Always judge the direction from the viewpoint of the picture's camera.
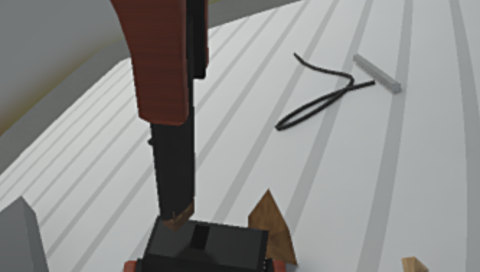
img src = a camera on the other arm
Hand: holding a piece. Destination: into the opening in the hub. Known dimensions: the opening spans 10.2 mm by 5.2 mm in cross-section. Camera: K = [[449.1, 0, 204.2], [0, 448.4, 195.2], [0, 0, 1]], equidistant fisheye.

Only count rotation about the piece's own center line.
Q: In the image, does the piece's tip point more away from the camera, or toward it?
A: away

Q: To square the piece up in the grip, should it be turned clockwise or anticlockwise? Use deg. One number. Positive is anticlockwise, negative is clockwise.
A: 26
